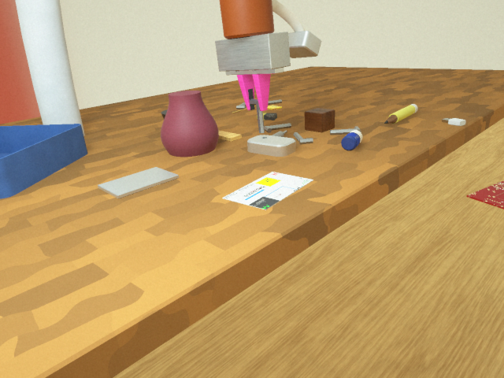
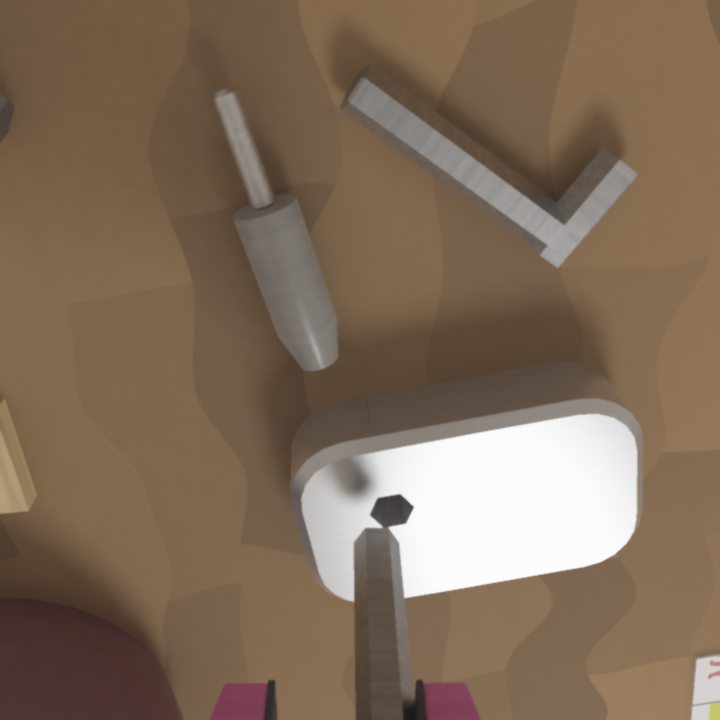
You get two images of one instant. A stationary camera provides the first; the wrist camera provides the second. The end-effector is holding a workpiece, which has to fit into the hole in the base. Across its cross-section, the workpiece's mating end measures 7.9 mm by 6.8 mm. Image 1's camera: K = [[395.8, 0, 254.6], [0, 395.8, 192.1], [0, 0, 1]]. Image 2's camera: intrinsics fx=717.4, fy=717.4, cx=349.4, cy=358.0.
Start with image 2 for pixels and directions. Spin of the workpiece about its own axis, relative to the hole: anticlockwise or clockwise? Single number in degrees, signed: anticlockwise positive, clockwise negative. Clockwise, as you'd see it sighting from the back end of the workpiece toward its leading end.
-10
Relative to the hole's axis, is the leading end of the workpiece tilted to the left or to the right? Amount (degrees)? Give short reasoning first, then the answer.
Leading end at (376, 540)
30 mm back along its center line: (384, 697)
If it were straight, that would be at (396, 695)
The difference has a component of 12.1 px to the left
At about 7.43 px/mm, that's 12.1 / 7.43 = 1.6 mm
Its back end leans asin(1.6 / 30) = 3° that way, so its leading end points to the right
=> Right, 3°
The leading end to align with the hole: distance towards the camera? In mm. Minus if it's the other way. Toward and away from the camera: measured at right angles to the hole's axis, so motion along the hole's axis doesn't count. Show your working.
Image 2: leading end at (376, 540), hole at (392, 511)
Image 1: leading end at (261, 132), hole at (264, 137)
Let g be the gap along the axis, d the offset away from image 2's camera, and s the offset to the right in image 2
s ≈ -3.5 mm
In image 2 it looks 4.5 mm out along the axis: 0.65 g + 0.76 d + 0.02 s = 4.5
In image 1 it looks 7.0 mm out along the axis: 0.97 g - 0.2 d - 0.16 s = 7.0
Solving: g = 6.7 mm, d = 0.3 mm
=> 0.3
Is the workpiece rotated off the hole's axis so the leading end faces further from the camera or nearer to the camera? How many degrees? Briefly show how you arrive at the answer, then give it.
If it were straight, the workpiece would be seen about 43° from end-on
It's seen about 43° from end-on
Its back end leans 43 - 43 = 0°
=> 0°
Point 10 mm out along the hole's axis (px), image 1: (263, 130)
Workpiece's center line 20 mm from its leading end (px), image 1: (260, 118)
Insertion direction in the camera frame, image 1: [0.06, 0.92, 0.38]
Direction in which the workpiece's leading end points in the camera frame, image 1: [0.11, 0.93, 0.35]
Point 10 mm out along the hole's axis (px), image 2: (398, 550)
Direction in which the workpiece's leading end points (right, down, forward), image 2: [0.00, -0.48, 0.88]
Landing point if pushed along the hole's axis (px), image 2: (373, 514)
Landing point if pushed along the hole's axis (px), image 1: (262, 137)
